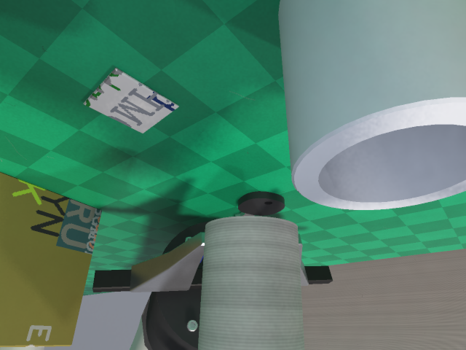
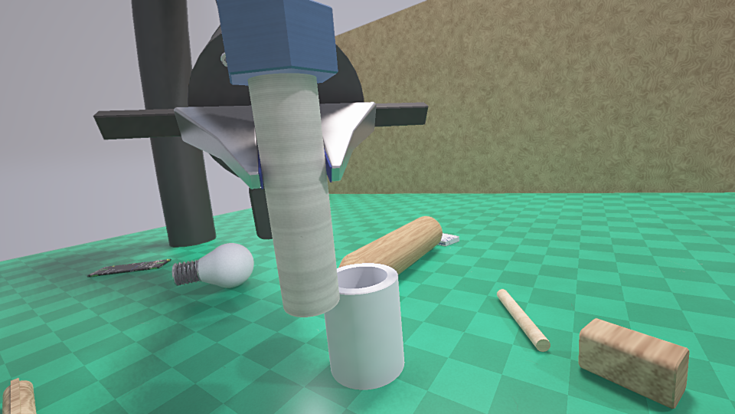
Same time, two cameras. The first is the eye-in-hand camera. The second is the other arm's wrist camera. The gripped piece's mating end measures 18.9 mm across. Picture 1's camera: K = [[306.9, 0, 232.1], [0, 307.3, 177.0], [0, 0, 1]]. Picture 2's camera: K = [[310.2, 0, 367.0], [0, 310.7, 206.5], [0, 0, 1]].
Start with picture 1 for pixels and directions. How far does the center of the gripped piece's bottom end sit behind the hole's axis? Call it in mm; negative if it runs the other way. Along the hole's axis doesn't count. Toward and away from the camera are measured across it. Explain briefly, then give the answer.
Picture 1: leading end at [251, 228], hole at [398, 172]
Picture 2: leading end at [311, 300], hole at [359, 276]
Let g be the gap along the axis, d the offset away from picture 1's camera, and s the offset to the right in picture 1
s ≈ -26.1 mm
In picture 1 it looks 4.9 mm out along the axis: 0.9 g + 0.41 d + 0.12 s = 4.9
In picture 2 it looks -6.3 mm out along the axis: 0.93 g - 0.33 d + 0.18 s = -6.3
Solving: g = 2.9 mm, d = 13.1 mm
Answer: +13.1
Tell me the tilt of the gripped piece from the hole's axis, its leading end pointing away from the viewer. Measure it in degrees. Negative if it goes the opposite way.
-5
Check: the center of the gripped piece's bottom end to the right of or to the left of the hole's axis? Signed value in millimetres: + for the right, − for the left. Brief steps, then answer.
Leading end at [251, 228], hole at [398, 172]
Gap along the axis ≈ 2.8 mm
Pushed straight in, it lands at [251, 215]
Its miss has a component of 147.8 px to the left
Scale that way ≈ 5.66 px/mm
Offset = 147.8 / 5.66 = 26.1 mm
Answer: -26.1
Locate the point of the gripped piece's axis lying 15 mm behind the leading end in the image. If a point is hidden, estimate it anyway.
[250, 306]
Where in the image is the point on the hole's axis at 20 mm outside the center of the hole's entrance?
[436, 314]
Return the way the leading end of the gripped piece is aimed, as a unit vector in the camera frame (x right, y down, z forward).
[0.03, -0.92, 0.38]
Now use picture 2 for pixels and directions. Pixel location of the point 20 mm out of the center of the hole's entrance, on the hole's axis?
[354, 230]
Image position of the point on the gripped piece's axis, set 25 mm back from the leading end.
[302, 231]
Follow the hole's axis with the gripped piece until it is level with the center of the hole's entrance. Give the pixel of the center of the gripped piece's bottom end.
[312, 308]
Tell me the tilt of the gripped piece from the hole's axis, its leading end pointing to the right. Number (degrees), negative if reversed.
0
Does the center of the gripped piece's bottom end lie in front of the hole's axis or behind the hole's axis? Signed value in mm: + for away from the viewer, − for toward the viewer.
-22.7
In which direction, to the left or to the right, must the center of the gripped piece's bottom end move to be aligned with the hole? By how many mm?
18.5 mm right
